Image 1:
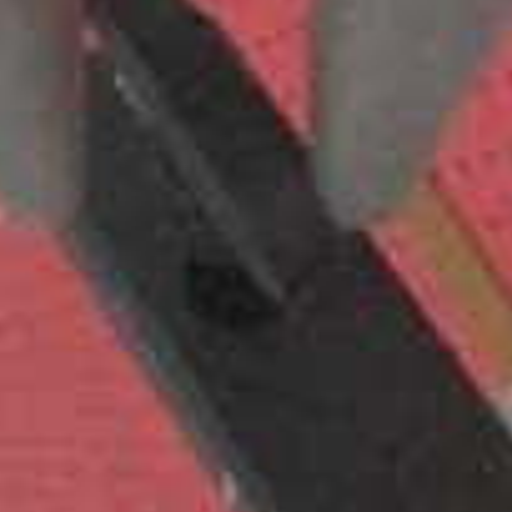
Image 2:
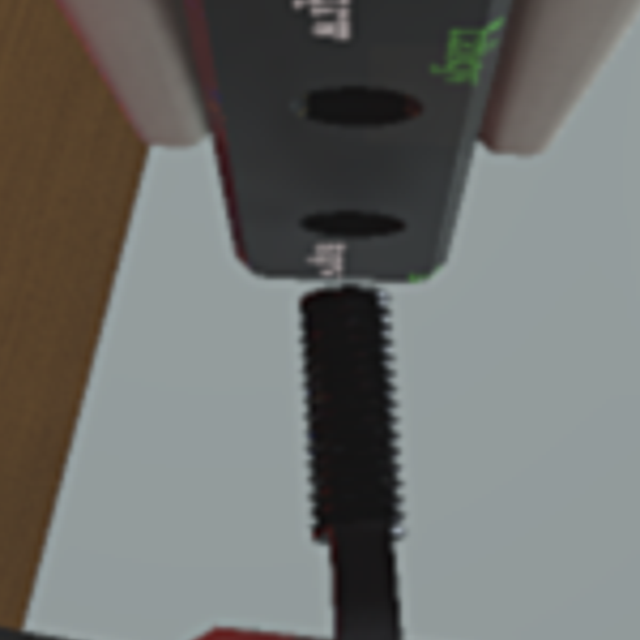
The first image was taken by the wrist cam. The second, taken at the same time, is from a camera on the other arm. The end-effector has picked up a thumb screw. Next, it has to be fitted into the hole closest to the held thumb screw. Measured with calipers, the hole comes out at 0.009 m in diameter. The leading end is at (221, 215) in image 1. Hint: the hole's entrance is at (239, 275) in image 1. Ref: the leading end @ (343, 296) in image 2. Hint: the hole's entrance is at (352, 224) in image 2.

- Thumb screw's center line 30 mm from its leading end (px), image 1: (201, 108)
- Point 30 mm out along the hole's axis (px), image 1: (237, 137)
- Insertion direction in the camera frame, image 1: [0.09, 0.37, 0.93]
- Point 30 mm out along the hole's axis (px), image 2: (345, 602)
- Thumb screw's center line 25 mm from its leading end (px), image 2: (363, 606)
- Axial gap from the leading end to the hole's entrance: 5.3 mm
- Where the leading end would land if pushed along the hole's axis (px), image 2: (345, 234)
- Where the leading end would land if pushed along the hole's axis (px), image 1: (221, 237)
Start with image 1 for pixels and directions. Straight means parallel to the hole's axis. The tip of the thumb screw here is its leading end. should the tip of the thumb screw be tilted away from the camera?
no
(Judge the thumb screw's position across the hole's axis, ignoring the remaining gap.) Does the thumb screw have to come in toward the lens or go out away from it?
in
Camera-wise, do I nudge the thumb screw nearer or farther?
nearer
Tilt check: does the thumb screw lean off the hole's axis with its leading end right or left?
Right
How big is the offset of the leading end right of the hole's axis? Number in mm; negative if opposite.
-1.3
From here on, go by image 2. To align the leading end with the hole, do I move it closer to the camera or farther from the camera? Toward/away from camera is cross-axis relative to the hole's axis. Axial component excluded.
Closer
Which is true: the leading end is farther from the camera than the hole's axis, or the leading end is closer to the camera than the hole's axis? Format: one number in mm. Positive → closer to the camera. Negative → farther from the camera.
-3.4
